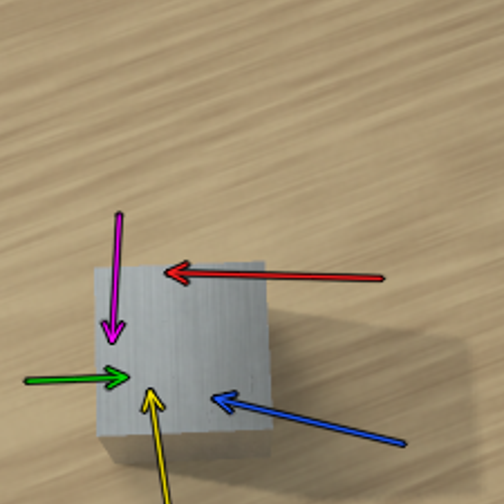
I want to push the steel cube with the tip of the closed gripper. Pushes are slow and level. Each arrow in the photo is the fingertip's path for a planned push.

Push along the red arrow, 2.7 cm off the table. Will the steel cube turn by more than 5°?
Yes.
